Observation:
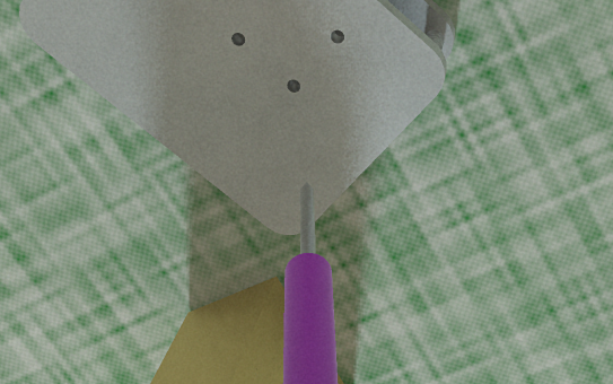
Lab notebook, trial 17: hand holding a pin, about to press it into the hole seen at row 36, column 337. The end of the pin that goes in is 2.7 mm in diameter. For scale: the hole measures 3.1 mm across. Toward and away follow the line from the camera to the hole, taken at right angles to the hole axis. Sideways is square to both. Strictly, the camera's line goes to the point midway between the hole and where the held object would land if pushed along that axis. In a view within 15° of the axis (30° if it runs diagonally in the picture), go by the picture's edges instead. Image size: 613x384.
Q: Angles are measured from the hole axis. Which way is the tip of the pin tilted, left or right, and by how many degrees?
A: Left, 10.2 degrees
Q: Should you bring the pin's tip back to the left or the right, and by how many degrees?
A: The right, 10.2°
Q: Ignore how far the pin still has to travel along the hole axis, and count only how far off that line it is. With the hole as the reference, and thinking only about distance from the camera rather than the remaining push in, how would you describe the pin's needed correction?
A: Closer to the camera
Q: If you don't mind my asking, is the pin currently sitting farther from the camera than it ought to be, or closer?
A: farther
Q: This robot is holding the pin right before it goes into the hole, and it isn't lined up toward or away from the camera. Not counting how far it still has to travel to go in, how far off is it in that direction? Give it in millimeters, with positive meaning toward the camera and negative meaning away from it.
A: -14.3 mm
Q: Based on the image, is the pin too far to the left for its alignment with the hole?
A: No
